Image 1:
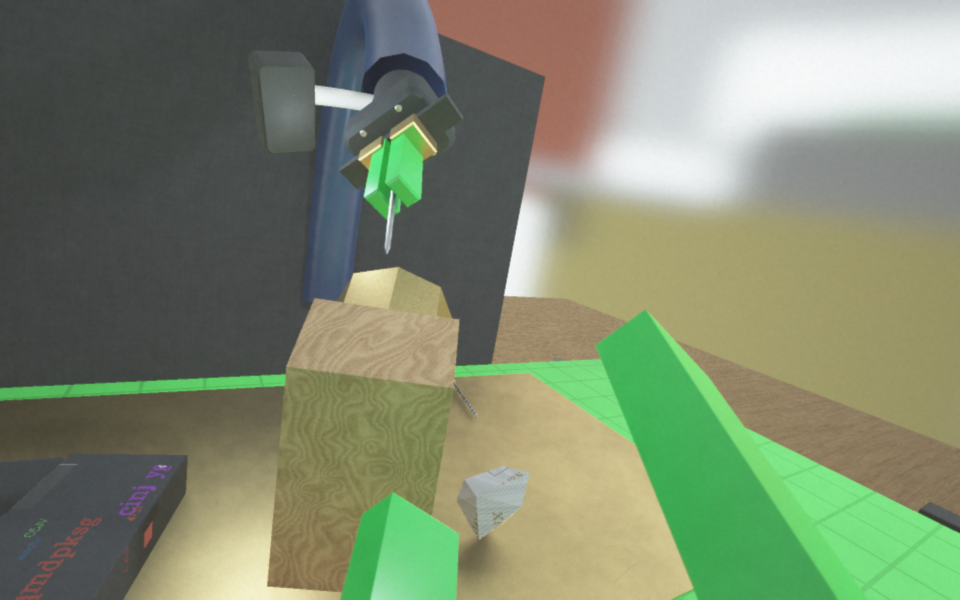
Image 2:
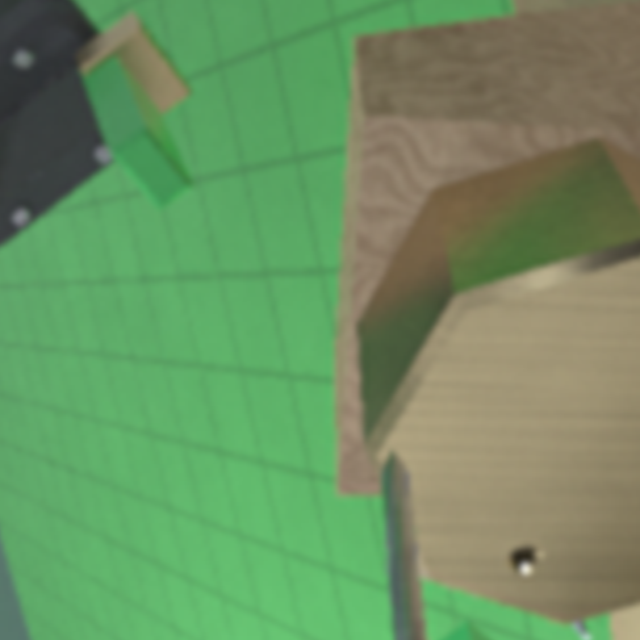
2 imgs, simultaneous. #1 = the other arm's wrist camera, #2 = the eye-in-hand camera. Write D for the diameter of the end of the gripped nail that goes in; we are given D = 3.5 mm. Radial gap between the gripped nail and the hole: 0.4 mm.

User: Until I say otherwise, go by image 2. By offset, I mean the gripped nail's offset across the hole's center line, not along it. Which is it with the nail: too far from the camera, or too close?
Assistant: Too close to the camera, 32.0 mm.

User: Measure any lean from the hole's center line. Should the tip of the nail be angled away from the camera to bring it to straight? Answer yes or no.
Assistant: no

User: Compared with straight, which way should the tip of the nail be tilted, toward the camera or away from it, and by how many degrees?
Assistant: Toward the camera, 6°

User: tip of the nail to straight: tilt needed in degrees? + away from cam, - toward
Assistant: -6°

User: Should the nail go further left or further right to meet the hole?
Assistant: right

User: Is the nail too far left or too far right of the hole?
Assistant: left

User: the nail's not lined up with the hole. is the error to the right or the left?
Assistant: to the left
